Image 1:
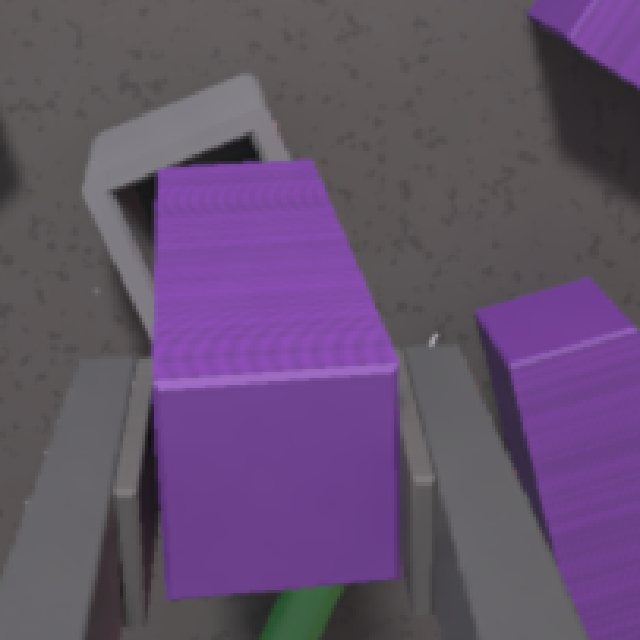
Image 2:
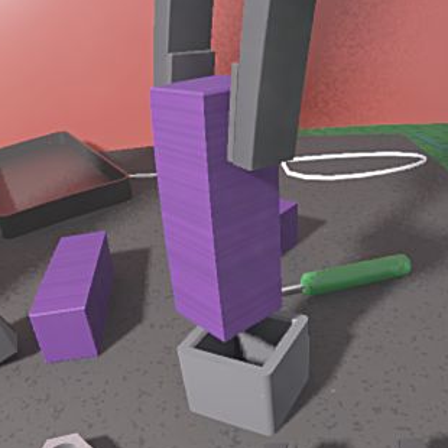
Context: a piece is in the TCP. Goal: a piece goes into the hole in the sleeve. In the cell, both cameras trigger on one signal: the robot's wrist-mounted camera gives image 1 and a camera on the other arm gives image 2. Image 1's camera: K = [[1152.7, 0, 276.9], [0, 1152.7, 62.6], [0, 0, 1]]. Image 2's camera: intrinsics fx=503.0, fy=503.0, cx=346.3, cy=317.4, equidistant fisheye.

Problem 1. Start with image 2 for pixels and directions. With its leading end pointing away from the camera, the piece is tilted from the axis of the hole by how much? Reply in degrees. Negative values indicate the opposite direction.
0
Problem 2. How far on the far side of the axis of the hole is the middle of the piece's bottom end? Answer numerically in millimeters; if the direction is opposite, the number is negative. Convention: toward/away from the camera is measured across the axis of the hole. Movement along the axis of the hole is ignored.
2.1
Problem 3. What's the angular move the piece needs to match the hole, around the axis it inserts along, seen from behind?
20 degrees counterclockwise
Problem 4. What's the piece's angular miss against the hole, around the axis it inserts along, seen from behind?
20 degrees clockwise
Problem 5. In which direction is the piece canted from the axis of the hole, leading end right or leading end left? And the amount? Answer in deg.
0°
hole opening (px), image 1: [211, 231]
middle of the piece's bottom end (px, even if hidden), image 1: [238, 235]
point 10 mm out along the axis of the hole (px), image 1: [213, 252]
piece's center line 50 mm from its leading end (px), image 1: [262, 373]
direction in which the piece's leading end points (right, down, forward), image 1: [-0.09, -0.21, 0.97]
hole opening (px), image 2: [244, 333]
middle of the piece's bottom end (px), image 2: [229, 311]
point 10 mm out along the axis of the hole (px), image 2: [241, 308]
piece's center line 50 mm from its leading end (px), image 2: [216, 168]
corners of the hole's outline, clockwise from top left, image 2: [229, 305], [293, 320], [261, 364], [192, 345]
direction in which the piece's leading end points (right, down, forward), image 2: [-0.04, 0.82, 0.57]
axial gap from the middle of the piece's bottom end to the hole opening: 8.2 mm
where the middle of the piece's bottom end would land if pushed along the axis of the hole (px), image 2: [231, 330]
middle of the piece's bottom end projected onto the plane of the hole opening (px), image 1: [235, 218]
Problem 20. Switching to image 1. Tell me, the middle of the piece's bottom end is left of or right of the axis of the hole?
right
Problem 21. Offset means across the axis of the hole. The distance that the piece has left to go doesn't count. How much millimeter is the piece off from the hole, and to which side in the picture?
4.5 mm to the right
